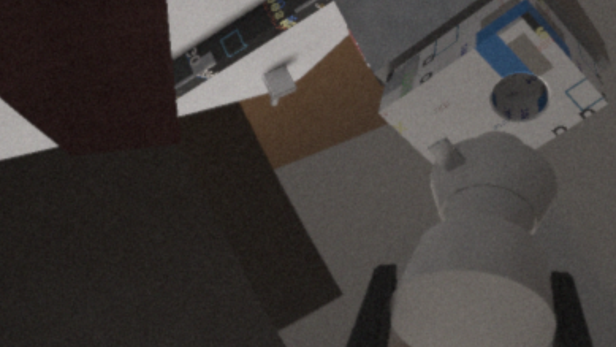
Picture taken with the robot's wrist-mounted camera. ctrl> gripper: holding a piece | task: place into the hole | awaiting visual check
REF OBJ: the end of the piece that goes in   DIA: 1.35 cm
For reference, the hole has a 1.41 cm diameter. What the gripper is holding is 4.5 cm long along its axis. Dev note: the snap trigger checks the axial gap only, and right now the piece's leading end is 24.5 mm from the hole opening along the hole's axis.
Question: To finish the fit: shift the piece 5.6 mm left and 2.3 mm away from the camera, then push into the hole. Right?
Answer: Not yet. That move goes the wrong way. Swing the piece's tail end 6 degrees right, pivoting on its tip. Move the piece 5.6 mm right and 2.3 mm away from the camera. Then guide it straight in.
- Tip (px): [498, 154]
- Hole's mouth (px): [520, 97]
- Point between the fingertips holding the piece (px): [473, 277]
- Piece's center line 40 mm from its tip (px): [475, 299]
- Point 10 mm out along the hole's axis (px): [521, 121]
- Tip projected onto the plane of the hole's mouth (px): [497, 91]
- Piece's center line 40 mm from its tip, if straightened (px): [499, 301]
